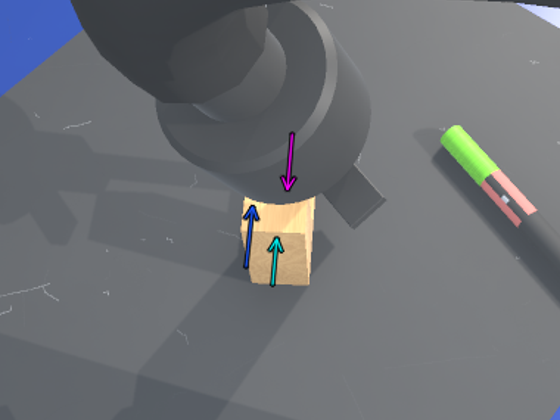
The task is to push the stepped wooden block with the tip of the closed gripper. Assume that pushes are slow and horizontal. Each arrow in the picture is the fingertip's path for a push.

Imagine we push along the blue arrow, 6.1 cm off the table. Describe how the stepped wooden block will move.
It slides, and turns clockwise by about 30° (seen from above).
